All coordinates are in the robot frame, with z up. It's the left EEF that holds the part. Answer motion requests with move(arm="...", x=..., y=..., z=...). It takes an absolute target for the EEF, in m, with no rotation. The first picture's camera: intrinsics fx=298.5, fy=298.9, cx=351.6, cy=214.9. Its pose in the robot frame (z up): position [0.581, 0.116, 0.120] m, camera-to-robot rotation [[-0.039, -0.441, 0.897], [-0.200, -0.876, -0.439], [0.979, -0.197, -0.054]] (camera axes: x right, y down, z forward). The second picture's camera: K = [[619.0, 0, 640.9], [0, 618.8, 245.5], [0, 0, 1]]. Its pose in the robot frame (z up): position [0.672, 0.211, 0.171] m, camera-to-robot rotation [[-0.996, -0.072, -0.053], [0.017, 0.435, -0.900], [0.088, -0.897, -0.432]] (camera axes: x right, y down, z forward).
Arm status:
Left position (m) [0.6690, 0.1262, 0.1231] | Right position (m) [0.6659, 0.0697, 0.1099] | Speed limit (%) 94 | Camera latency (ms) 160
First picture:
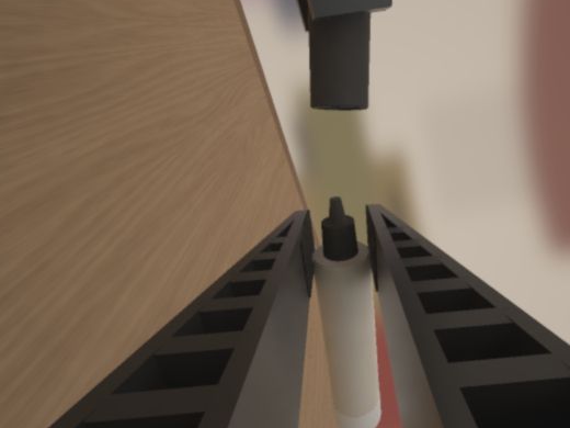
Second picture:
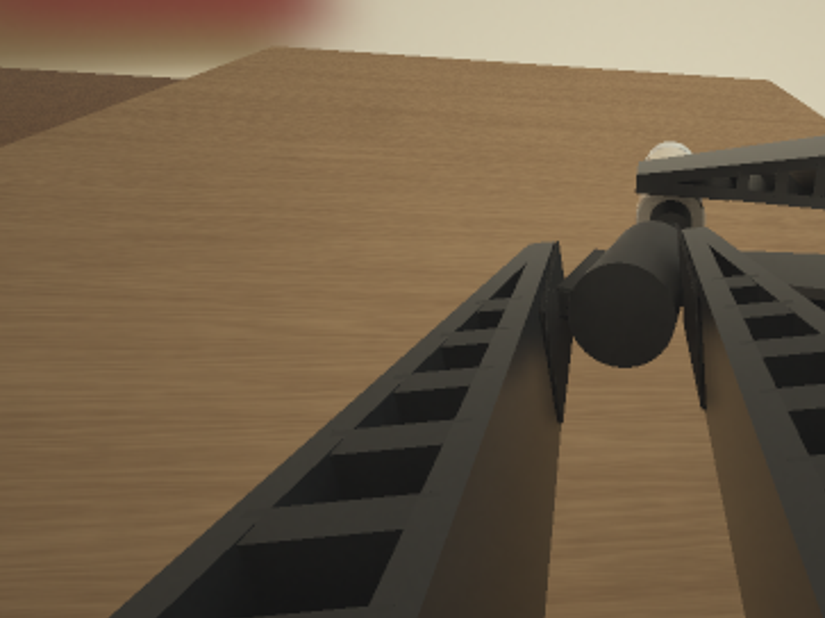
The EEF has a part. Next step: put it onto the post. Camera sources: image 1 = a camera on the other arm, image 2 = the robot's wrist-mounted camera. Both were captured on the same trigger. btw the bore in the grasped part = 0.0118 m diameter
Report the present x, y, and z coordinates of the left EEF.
[0.6690, 0.1262, 0.1231]
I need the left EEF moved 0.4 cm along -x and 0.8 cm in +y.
move(arm="left", x=0.6650, y=0.1342, z=0.1231)
